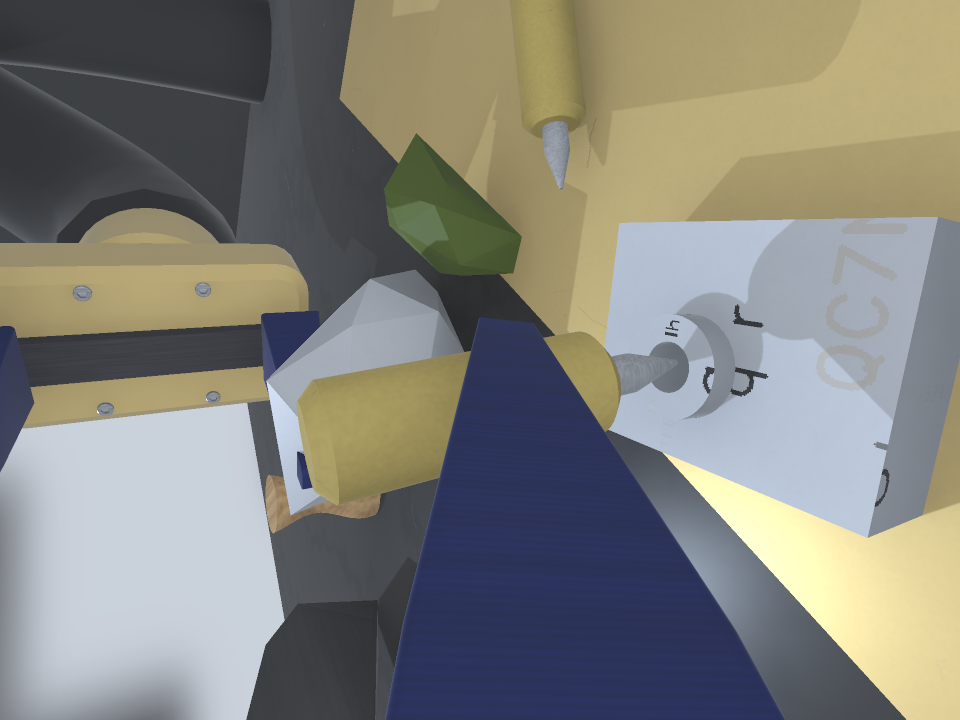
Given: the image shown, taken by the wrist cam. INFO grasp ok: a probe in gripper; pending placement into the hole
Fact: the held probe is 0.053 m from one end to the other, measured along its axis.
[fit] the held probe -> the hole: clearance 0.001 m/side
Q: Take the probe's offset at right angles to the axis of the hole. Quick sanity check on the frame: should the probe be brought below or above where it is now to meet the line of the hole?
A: Below

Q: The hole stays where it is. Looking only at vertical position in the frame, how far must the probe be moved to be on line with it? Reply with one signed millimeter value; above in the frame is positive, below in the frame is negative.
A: -0.6 mm

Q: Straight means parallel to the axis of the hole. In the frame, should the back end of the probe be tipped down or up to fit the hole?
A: up

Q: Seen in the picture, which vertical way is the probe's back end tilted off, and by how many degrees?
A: Down, 8°

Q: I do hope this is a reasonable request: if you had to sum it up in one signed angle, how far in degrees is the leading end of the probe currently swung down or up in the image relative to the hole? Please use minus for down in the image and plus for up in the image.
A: +8°

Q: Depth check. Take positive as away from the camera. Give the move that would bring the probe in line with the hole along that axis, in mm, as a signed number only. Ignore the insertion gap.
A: +1.9

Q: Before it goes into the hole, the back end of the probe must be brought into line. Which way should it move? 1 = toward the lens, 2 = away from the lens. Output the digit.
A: 1
